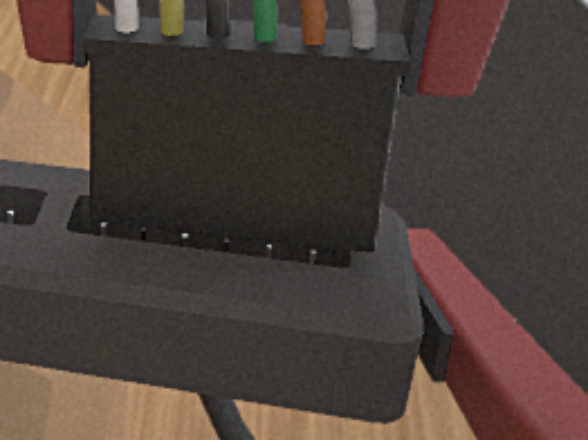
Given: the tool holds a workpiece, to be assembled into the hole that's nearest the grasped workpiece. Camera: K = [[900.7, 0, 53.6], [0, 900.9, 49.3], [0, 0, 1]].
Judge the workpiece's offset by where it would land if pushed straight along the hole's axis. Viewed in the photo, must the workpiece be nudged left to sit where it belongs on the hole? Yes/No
Yes

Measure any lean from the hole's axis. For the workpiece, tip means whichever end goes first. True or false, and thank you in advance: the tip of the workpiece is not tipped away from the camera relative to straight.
True

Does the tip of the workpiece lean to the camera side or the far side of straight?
It leans to the camera side, by 3.4°.

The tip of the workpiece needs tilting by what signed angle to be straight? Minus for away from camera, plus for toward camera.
-3.4°
